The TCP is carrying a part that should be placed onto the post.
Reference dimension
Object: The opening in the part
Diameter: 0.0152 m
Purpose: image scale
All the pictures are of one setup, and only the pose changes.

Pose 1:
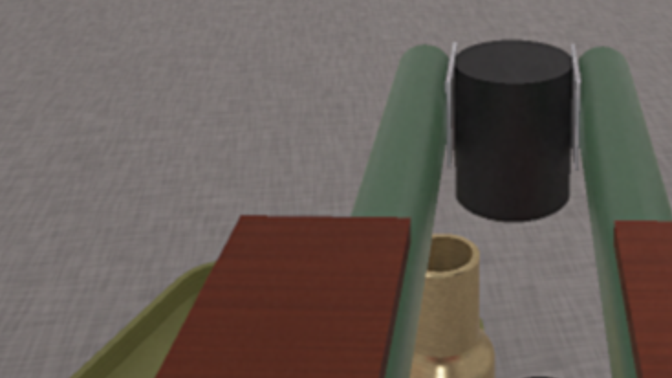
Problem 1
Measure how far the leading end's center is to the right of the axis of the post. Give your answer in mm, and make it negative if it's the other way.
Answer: 12.7

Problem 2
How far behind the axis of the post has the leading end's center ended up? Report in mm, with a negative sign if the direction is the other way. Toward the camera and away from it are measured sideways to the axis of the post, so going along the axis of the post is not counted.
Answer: -5.5

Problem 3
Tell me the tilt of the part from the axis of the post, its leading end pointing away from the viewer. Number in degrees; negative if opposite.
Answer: 0
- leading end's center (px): (512, 193)
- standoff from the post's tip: 15.0 mm

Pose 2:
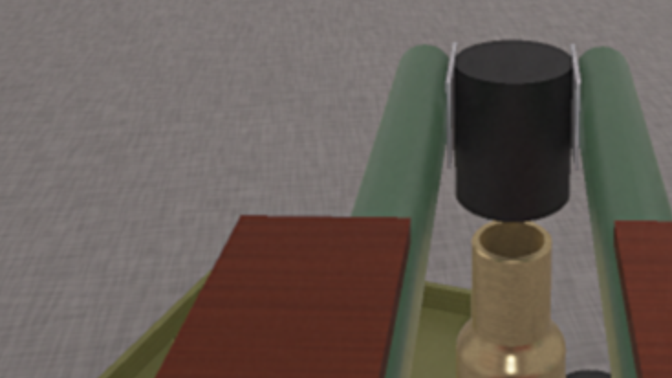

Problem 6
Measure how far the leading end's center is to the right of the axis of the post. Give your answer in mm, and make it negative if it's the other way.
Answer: 0.0

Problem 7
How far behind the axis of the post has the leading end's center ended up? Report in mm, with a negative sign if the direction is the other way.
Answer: 0.0

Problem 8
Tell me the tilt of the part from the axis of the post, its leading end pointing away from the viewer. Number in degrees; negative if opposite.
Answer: 0
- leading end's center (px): (512, 193)
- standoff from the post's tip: 8.8 mm

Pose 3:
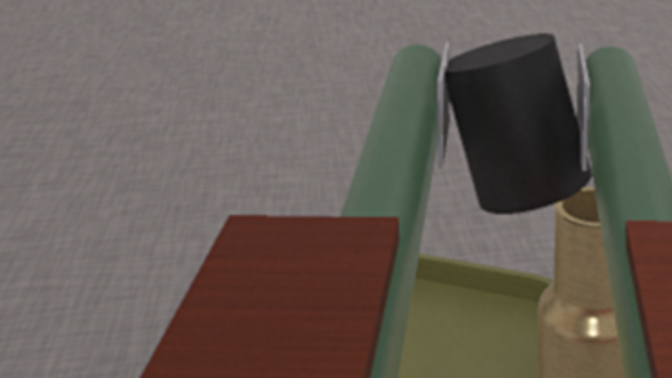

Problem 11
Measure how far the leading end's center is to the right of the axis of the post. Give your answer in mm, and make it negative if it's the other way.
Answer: -10.3

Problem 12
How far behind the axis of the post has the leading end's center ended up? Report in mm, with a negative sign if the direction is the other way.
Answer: -9.7

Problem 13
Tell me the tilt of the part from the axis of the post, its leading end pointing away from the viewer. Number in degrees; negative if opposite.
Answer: -9
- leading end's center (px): (535, 189)
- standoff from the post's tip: 7.9 mm

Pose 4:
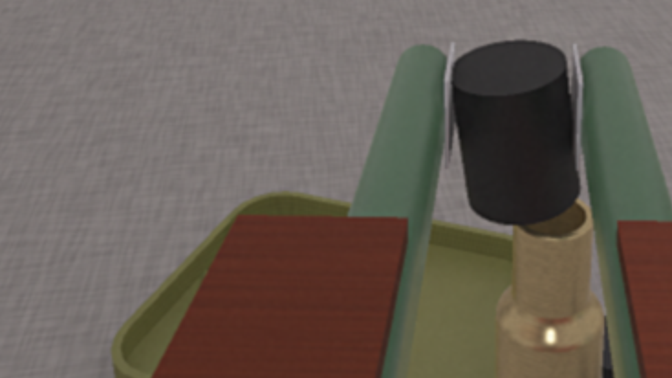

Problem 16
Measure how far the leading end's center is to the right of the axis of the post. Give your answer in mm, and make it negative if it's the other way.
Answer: -5.3

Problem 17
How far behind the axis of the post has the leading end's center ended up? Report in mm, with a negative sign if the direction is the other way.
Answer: 0.2
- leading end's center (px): (524, 192)
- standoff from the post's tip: 4.2 mm

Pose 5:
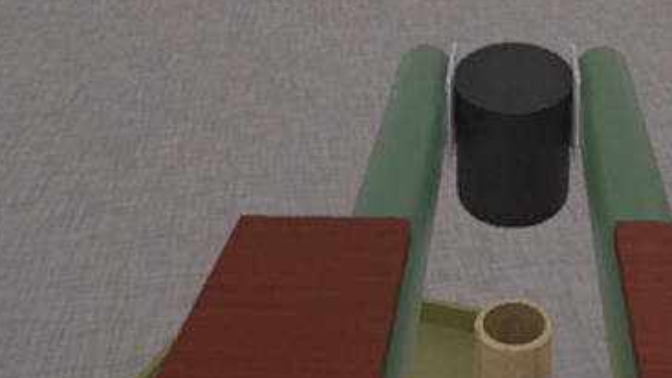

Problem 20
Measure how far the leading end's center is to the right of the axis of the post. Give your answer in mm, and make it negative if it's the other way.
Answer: -0.5

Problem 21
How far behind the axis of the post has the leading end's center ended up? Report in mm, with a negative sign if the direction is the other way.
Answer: 3.5

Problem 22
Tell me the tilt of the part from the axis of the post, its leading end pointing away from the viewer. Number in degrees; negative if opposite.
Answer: 11
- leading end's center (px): (512, 188)
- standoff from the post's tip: 25.6 mm
